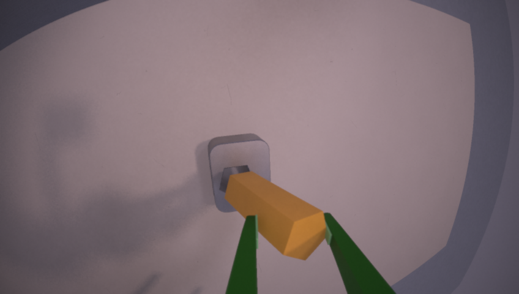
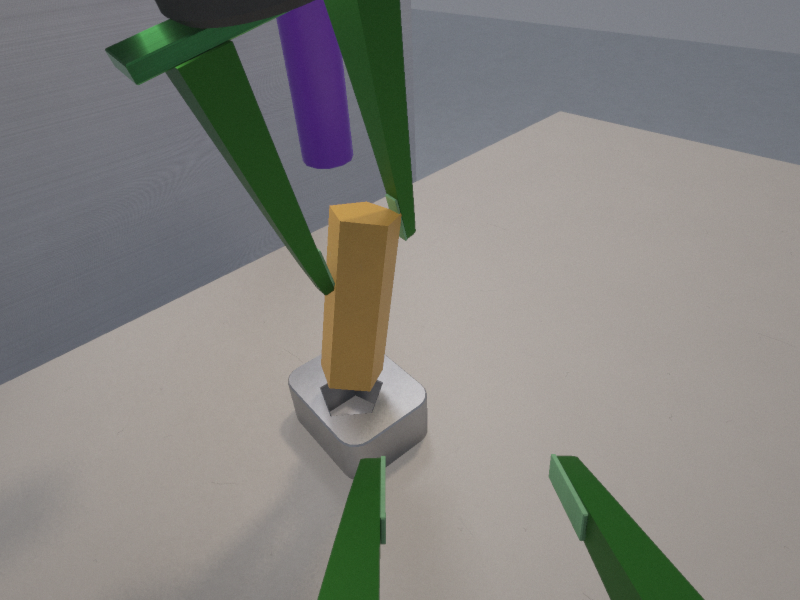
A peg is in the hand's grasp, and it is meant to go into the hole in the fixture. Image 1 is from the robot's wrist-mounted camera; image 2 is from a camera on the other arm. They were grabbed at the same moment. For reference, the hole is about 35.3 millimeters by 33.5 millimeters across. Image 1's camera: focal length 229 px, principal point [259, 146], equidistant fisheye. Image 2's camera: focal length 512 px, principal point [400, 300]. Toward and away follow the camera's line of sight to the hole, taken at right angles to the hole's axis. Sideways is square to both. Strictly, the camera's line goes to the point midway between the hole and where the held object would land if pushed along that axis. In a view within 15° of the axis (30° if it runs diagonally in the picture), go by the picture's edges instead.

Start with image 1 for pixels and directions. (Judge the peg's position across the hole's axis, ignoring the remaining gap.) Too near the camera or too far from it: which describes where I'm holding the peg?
Too far from it.
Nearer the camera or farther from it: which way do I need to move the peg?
Nearer the camera.
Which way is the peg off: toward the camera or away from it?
Away from the camera, 1.1 mm.
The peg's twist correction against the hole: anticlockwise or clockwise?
The twist correction is anticlockwise.
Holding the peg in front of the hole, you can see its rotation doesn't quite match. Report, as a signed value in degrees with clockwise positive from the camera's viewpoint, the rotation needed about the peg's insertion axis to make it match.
-3 degrees
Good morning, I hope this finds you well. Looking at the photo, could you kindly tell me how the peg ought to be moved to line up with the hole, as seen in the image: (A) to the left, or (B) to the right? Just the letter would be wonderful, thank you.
A
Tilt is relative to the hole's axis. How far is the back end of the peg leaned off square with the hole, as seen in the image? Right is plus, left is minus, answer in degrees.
14°
